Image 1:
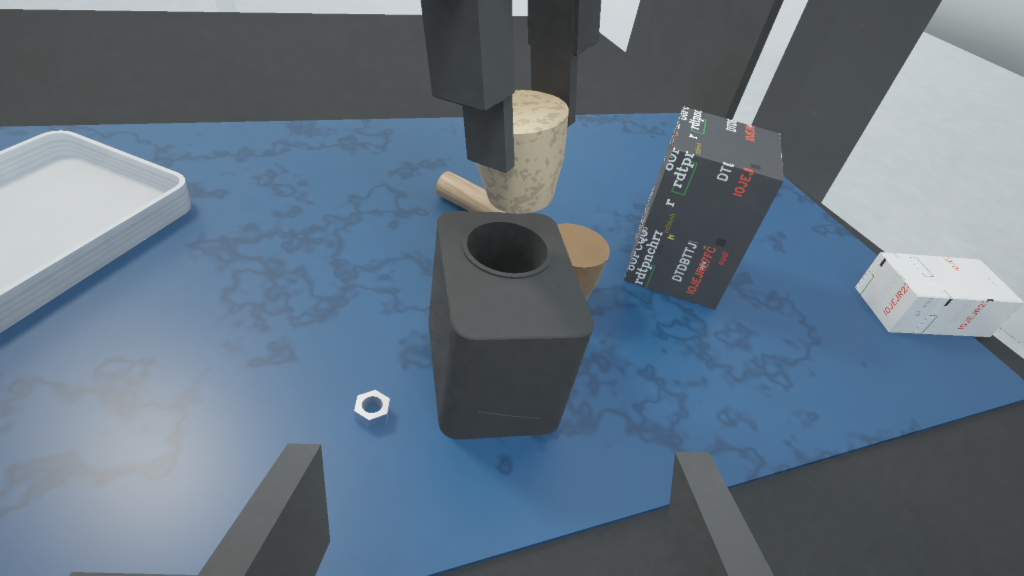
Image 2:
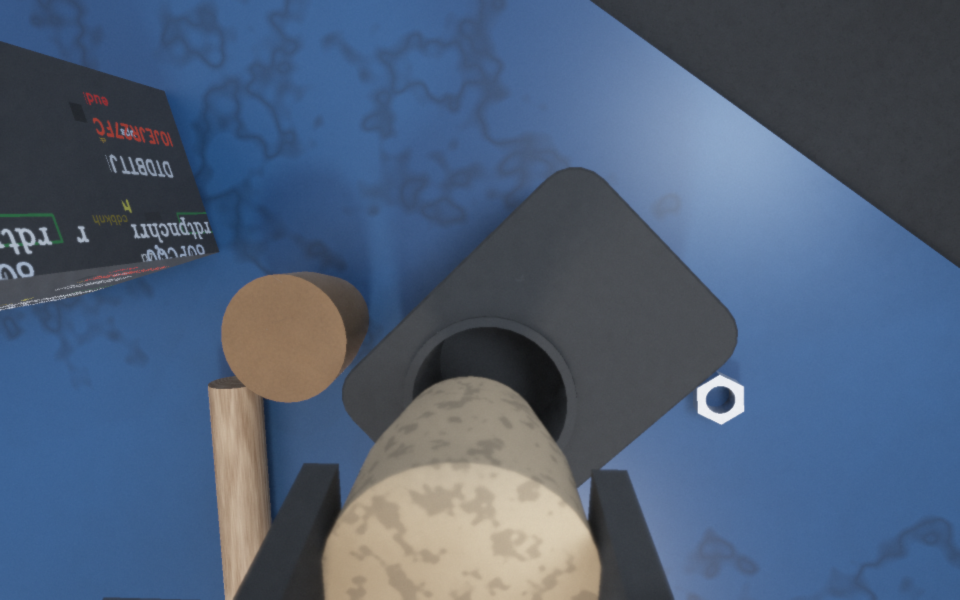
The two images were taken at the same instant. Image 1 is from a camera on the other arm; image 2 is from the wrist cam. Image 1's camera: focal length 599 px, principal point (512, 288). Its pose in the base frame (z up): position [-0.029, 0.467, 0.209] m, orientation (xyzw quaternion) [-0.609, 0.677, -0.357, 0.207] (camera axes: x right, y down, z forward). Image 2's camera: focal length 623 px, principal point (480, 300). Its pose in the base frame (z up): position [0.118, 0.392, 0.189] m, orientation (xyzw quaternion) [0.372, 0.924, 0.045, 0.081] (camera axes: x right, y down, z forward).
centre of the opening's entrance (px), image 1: (507, 246)
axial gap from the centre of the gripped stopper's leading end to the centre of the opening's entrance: 24.8 mm
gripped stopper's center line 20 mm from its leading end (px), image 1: (519, 147)
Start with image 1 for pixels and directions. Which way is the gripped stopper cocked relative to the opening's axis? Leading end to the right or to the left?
right
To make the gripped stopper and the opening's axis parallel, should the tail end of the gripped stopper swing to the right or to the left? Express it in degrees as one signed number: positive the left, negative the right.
-10.8
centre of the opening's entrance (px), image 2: (488, 403)
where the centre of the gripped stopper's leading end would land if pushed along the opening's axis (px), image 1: (510, 246)
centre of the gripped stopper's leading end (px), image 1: (520, 195)
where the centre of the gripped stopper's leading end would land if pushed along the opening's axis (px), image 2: (485, 398)
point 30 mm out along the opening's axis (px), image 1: (519, 183)
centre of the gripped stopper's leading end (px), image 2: (470, 441)
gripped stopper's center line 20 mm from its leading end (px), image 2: (465, 514)
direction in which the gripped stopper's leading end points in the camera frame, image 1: [0.03, 0.75, 0.66]
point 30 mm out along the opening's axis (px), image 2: (470, 459)
